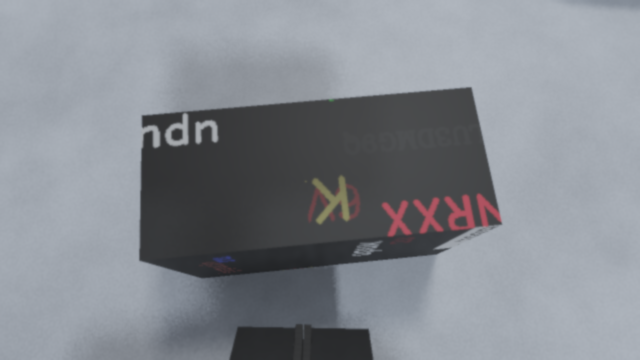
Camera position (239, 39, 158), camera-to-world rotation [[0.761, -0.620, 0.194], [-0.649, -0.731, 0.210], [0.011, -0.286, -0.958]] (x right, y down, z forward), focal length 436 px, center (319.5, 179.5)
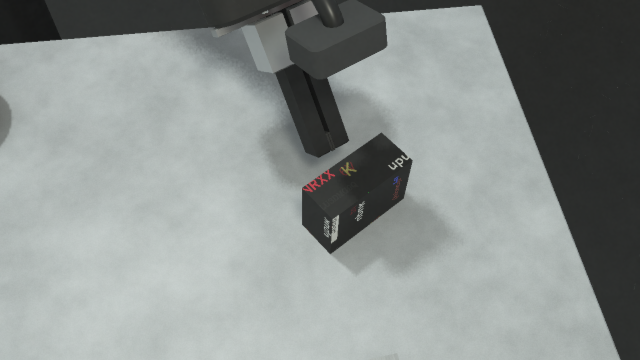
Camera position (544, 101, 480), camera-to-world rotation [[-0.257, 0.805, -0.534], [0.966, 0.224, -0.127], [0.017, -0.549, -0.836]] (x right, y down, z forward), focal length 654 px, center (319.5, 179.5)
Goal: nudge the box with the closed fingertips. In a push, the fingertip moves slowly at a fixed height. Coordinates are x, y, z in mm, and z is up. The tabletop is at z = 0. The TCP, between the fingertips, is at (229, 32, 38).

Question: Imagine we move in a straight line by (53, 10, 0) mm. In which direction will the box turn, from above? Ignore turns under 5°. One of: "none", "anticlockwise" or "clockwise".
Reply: anticlockwise

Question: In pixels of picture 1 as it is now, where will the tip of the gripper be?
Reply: (425, 199)

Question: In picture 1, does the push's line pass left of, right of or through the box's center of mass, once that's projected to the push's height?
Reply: Right of it
